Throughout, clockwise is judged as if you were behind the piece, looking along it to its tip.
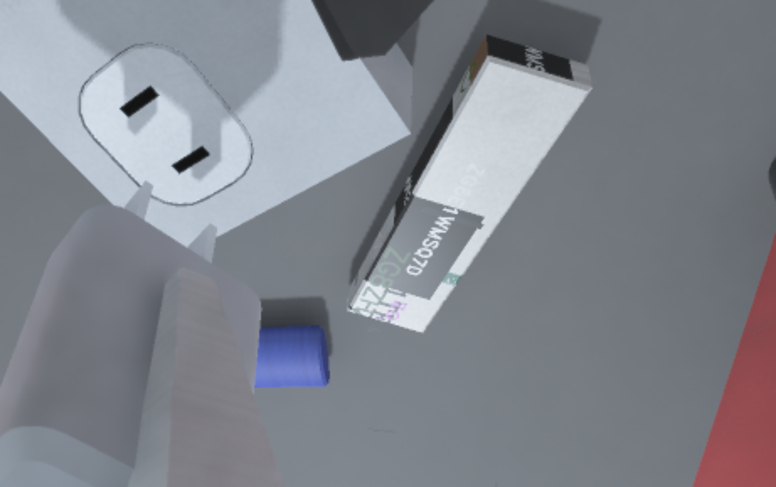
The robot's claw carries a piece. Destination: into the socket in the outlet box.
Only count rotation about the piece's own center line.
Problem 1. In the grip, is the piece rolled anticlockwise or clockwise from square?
Clockwise
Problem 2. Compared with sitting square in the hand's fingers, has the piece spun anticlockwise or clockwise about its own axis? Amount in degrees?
Clockwise, 2 deg
